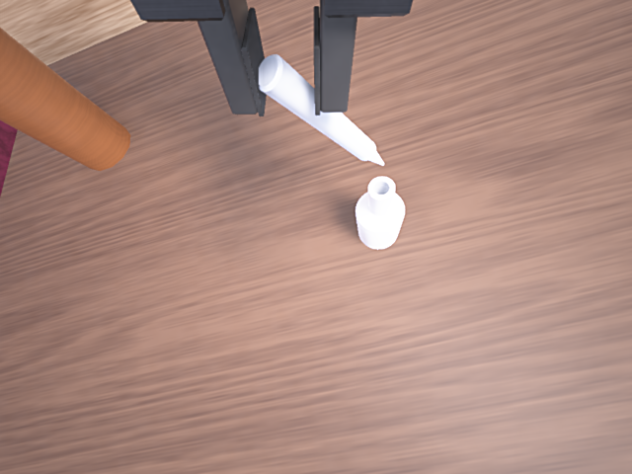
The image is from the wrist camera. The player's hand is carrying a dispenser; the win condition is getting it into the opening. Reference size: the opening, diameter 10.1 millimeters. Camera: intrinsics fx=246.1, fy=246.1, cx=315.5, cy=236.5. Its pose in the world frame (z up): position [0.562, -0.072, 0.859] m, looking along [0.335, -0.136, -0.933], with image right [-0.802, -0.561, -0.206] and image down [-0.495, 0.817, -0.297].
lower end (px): (382,164)
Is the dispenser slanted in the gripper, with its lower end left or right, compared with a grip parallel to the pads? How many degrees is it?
right, 34°
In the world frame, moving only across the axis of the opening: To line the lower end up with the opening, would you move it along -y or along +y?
+y
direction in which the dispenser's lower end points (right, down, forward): [0.57, 0.03, 0.82]
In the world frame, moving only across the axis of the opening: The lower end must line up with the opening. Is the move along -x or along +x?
-x
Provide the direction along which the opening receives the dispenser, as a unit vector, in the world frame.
[0.00, 0.00, -1.00]
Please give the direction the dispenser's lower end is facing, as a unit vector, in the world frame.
[-0.20, -0.40, -0.89]
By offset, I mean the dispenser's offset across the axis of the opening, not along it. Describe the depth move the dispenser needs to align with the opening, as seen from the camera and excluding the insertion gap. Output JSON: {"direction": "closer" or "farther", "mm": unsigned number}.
{"direction": "closer", "mm": 16.7}
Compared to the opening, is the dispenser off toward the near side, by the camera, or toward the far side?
Toward the far side, 16.7 mm.
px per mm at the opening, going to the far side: 1.4
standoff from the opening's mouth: 0.5 mm
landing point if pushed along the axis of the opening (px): (382,164)
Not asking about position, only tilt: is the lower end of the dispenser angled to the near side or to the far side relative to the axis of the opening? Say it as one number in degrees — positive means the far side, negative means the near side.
+17
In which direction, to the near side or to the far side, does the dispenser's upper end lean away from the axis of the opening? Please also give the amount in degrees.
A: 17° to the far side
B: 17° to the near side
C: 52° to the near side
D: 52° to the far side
B
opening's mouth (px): (381,187)
